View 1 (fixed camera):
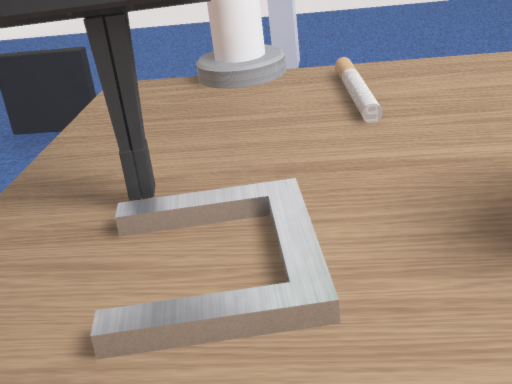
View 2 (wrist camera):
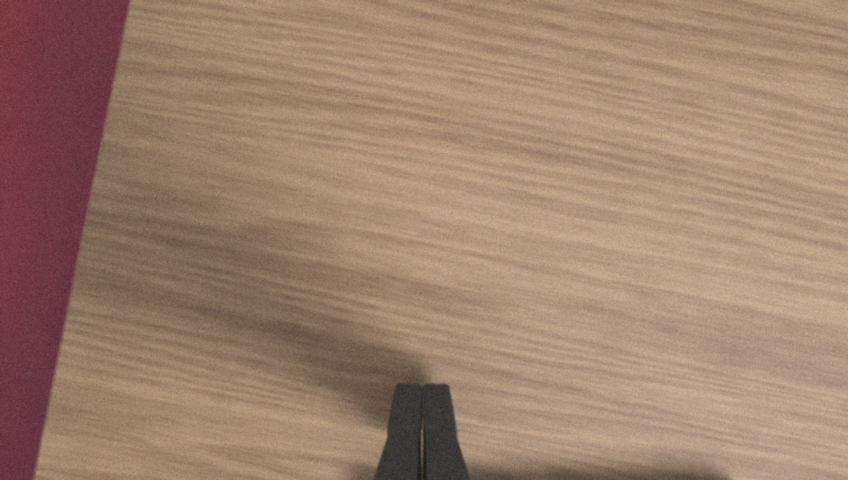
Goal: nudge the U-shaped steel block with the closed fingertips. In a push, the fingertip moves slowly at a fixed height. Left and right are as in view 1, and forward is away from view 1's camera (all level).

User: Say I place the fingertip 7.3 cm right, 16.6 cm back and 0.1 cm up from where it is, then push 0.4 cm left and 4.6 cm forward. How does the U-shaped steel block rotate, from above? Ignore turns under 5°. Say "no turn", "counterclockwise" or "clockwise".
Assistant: no turn
